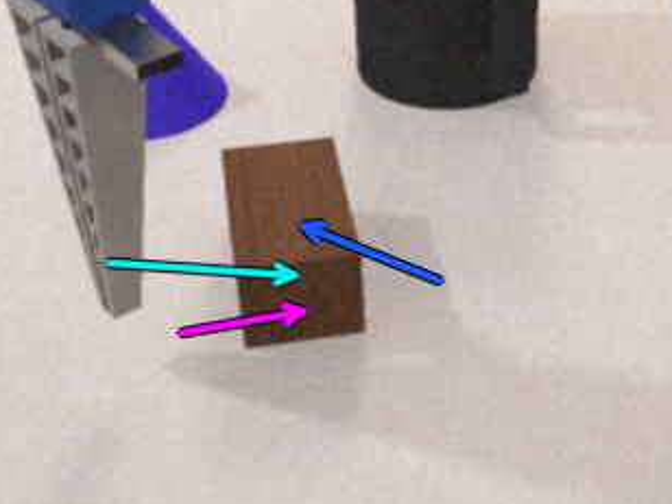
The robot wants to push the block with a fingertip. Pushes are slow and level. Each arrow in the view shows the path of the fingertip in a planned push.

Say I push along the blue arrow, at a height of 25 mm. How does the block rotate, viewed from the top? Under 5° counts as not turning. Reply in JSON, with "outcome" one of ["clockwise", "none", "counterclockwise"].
{"outcome": "clockwise"}
